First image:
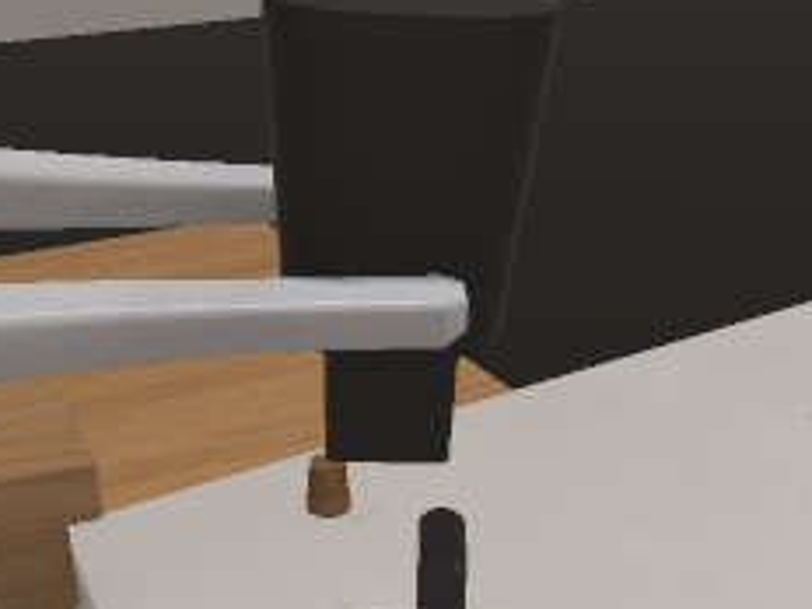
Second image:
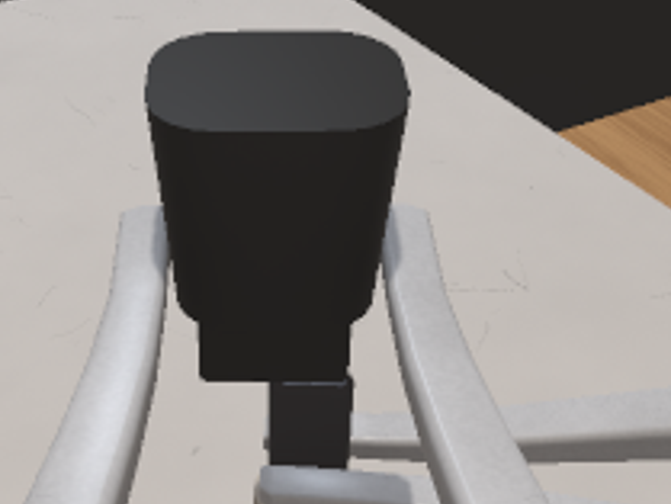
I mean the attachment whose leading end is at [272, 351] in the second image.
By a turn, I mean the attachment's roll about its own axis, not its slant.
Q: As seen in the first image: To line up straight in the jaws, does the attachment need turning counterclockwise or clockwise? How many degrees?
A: 0 degrees
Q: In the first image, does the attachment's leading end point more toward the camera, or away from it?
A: Away
